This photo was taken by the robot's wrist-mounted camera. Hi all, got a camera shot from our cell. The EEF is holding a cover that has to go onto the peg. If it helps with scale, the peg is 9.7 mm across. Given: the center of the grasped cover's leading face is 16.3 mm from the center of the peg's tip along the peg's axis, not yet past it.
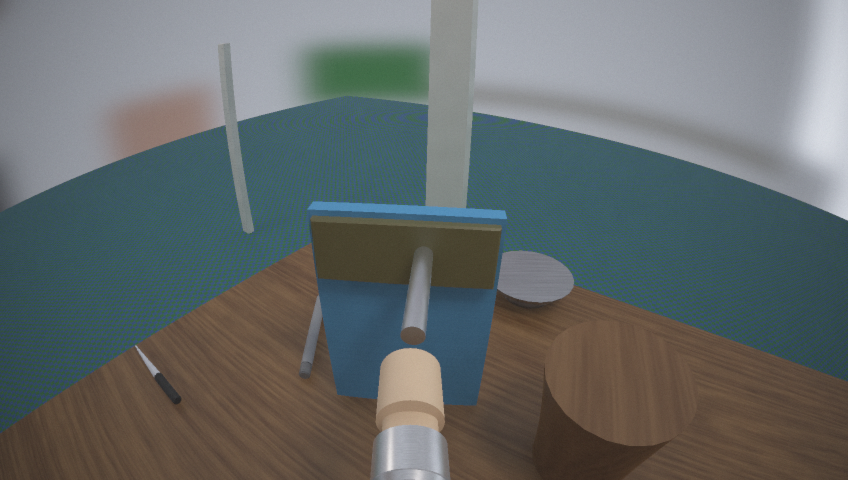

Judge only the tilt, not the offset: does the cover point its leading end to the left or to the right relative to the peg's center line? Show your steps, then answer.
Leading end at (410, 370)
30 mm back along its center line: (410, 437)
If it were straight, that would be at (401, 442)
The difference has a component of 8.3 px to the right
At about 3.37 px/mm, that's 8.3 / 3.37 = 2.5 mm
Its tail end leans asin(2.5 / 30) = 5° that way, so its leading end points to the left
=> Left
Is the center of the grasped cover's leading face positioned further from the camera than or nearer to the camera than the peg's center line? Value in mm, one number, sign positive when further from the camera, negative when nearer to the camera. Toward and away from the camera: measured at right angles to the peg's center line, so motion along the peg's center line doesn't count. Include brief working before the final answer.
Leading end at (410, 370), peg at (412, 335)
Gap along the axis ≈ 16.3 mm
Pushed straight on, it lands at (414, 338)
Its miss has a component of 2.6 px further from the camera
Scale that way ≈ 1.87 px/mm
Offset = 2.6 / 1.87 = 1.4 mm
=> +1.4
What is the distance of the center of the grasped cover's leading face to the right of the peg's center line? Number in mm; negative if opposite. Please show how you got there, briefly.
Leading end at (410, 370), peg at (412, 335)
Gap along the axis ≈ 16.3 mm
Pushed straight on, it lands at (414, 338)
Its miss has a component of 1.8 px to the right
Scale that way ≈ 2.62 px/mm
Offset = 1.8 / 2.62 = 0.7 mm
=> +0.7
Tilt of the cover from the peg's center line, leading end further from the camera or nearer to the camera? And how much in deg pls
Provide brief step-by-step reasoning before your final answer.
If it were straight, the cover would be seen about 49° from end-on
It's seen about 43° from end-on
Its tail end leans 49 - 43 = 6° nearer to the camera, so its leading end points further from the camera
=> 6 degrees further
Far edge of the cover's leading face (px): (407, 390)
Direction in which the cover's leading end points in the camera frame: [-0.02, -0.41, 0.91]
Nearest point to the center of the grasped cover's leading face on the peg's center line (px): (408, 367)
